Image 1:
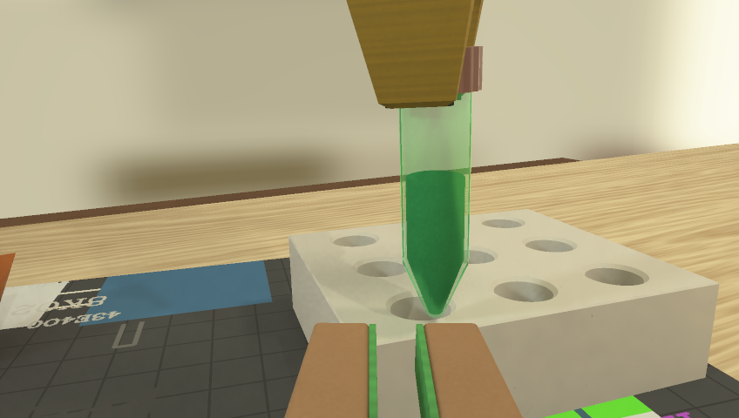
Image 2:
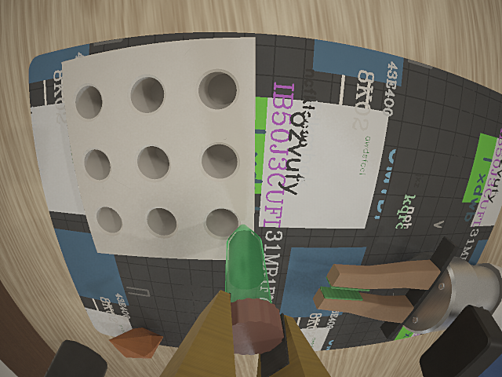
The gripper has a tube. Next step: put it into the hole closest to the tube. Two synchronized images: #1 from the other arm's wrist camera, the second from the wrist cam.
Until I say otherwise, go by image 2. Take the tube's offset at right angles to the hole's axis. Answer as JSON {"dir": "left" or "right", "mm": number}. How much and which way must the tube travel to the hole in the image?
{"dir": "left", "mm": 12.1}
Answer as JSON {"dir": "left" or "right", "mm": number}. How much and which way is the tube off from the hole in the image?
{"dir": "right", "mm": 12.1}
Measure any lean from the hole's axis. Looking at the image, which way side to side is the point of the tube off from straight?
Left
